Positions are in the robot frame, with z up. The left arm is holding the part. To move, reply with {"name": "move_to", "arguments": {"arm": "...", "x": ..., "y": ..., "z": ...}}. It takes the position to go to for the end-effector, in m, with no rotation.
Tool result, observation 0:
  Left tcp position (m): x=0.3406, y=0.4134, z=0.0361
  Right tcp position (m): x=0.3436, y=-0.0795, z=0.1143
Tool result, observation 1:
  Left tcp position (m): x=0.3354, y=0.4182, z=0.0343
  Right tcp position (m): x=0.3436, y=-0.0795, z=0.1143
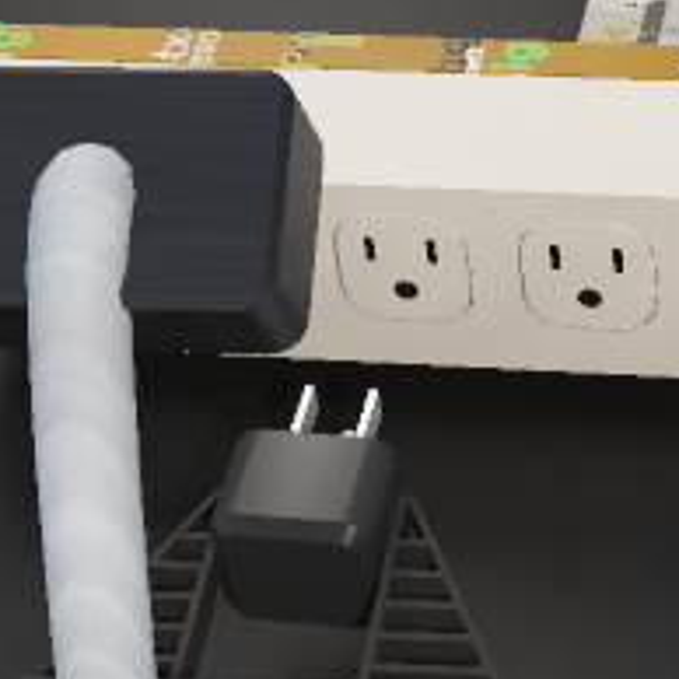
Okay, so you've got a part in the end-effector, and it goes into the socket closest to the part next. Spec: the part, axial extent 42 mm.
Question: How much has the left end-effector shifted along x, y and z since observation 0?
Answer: x=-0.0052, y=0.0048, z=-0.0018

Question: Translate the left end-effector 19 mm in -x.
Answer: {"name": "move_to", "arguments": {"arm": "left", "x": 0.3164, "y": 0.4182, "z": 0.0343}}
